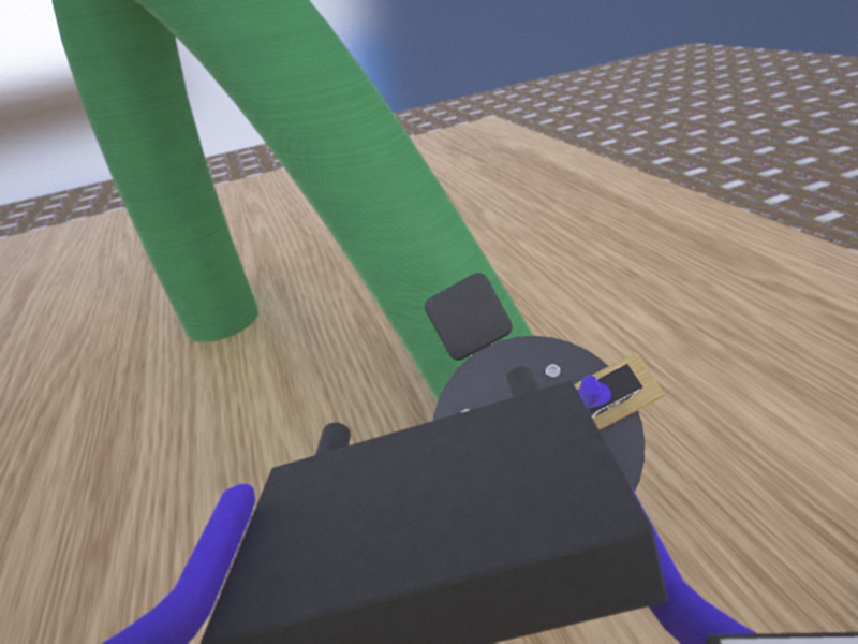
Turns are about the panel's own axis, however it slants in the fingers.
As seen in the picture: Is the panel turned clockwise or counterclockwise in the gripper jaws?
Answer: counterclockwise
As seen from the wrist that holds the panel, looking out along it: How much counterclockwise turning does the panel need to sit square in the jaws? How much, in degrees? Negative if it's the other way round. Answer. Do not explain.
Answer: -18
